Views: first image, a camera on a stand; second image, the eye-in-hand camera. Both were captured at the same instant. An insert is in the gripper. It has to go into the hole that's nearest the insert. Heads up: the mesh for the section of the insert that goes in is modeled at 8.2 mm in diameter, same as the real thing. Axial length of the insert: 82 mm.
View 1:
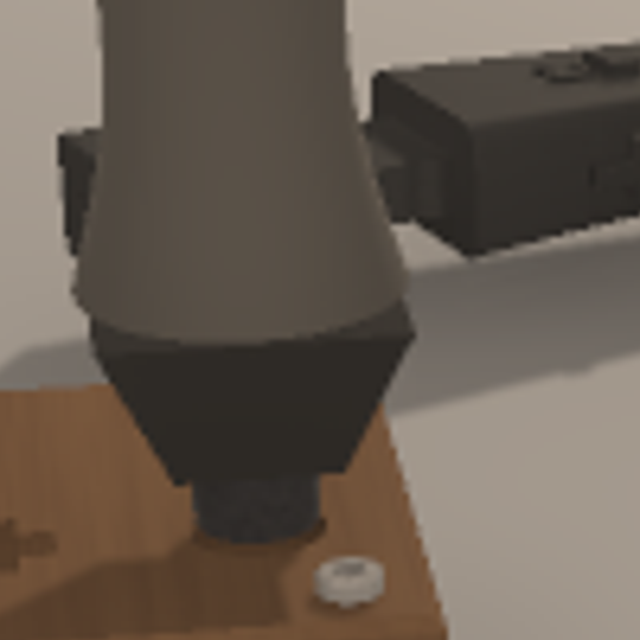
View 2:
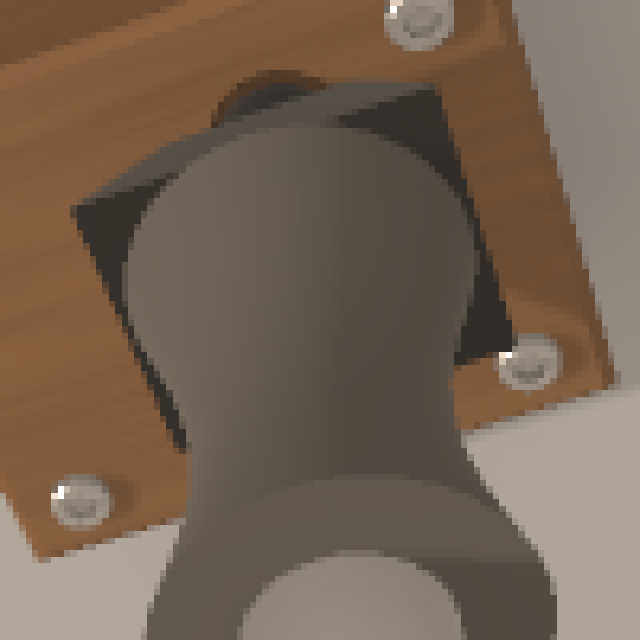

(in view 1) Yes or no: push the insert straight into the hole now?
Yes. It's lined up and straight, so guide it straight in.

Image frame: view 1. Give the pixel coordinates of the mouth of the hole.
x=257, y=527

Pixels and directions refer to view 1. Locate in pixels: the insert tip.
x=257, y=519

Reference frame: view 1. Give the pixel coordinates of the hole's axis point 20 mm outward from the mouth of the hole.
x=237, y=234

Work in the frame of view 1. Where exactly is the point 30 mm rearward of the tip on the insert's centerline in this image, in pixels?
x=226, y=71

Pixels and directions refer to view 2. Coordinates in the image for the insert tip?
x=279, y=136

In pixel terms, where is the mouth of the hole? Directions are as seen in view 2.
x=279, y=132

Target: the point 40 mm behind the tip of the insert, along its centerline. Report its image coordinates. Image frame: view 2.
x=335, y=531

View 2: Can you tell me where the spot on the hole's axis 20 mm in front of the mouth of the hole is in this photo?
x=304, y=310

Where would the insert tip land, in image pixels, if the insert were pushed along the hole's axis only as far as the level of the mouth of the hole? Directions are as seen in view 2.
x=278, y=132

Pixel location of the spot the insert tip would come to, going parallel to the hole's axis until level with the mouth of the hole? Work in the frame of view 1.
x=258, y=527
